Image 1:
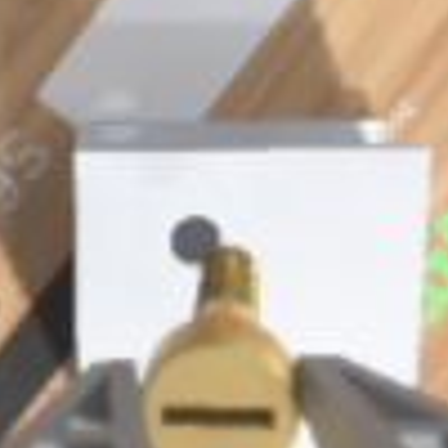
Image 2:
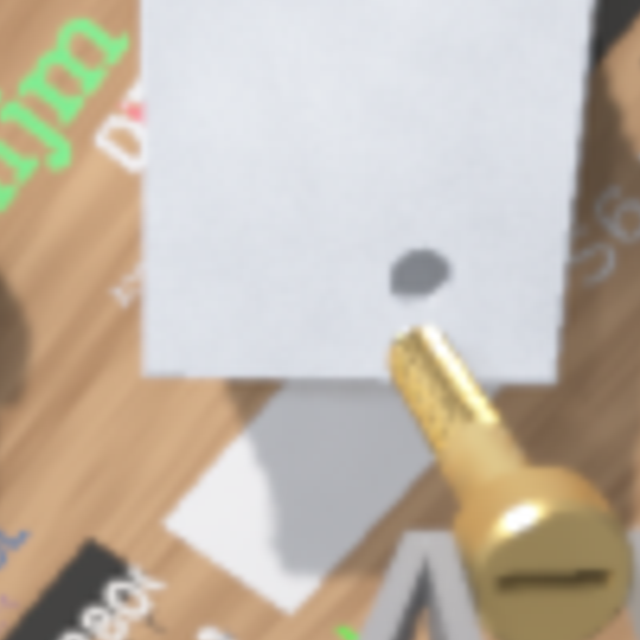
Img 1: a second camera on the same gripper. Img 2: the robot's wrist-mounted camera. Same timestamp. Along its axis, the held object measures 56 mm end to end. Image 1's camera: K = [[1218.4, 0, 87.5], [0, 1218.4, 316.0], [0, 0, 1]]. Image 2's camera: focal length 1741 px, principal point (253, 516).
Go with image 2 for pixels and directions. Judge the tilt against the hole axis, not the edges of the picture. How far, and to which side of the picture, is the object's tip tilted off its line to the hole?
7° to the left

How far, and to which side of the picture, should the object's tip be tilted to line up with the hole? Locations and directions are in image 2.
7° to the right

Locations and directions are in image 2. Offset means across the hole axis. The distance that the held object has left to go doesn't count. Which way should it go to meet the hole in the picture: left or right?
Right

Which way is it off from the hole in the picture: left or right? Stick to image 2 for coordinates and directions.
Left
